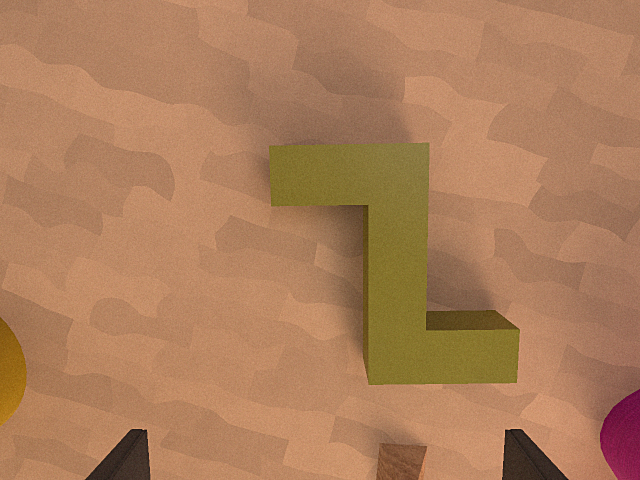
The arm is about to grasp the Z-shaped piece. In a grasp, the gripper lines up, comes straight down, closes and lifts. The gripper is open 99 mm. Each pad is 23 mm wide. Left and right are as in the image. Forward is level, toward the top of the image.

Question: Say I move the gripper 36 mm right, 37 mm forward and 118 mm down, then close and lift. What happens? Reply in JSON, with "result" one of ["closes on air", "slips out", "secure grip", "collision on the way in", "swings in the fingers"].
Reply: {"result": "secure grip"}
